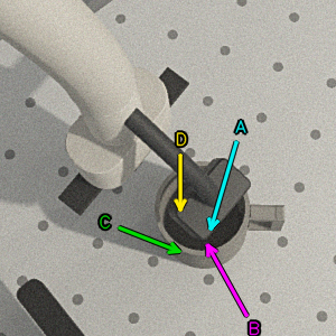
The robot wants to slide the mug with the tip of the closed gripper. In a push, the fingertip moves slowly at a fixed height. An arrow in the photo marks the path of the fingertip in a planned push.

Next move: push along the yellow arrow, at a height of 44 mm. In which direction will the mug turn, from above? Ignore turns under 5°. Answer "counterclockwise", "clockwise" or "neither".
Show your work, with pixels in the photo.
The push goes from [180, 155] to [180, 209].
In the photo, it goes mostly down.
The center of mass is at [211, 218].
The push's line passes left of the center of mass.
Pushing down, left of the center of mass, turns it counterclockwise.
Answer: counterclockwise
